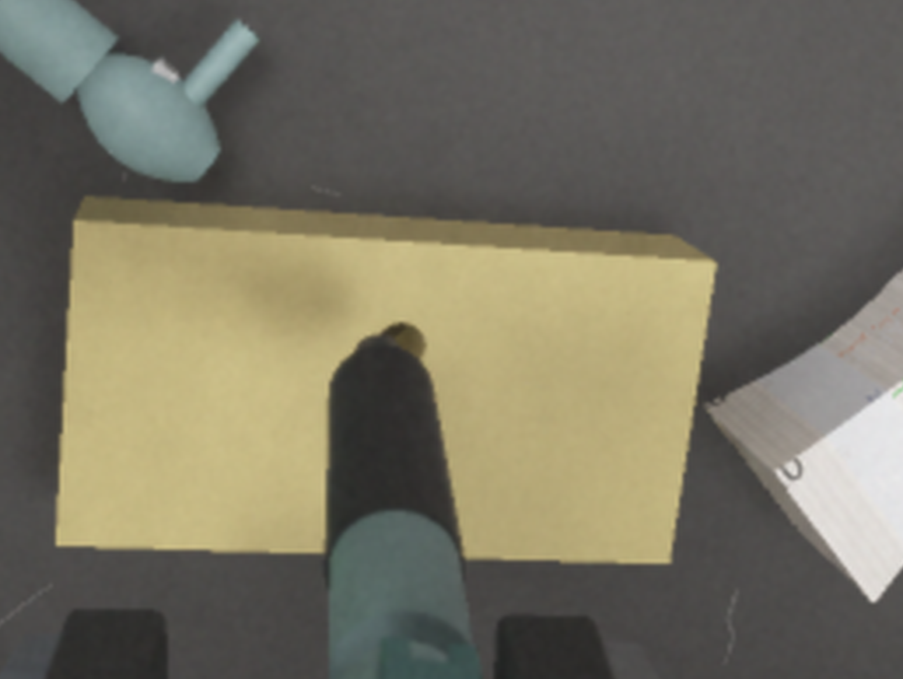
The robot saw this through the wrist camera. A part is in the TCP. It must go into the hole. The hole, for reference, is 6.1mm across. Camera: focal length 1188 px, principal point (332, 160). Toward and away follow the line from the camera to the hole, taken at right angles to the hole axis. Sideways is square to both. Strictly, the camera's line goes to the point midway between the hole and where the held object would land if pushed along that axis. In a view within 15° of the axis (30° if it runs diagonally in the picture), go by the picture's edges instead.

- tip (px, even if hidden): (378, 352)
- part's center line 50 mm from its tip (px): (398, 620)
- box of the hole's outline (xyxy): [376, 323, 425, 370]
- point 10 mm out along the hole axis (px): (415, 376)
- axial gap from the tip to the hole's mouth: 10.1 mm
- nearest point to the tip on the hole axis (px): (415, 376)
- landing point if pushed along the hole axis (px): (365, 323)
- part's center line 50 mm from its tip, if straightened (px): (480, 589)
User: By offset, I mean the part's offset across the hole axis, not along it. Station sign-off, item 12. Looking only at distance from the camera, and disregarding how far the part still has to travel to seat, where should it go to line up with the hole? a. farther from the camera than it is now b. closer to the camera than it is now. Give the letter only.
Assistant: a
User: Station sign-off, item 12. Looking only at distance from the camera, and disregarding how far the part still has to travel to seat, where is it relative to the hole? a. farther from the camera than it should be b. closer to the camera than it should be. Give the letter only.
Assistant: b
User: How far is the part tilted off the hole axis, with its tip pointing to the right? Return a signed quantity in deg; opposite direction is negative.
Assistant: 7
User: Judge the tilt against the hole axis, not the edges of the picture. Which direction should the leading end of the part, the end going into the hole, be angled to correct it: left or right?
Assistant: left
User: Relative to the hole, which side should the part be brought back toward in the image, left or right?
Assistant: Right
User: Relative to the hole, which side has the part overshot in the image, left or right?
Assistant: Left
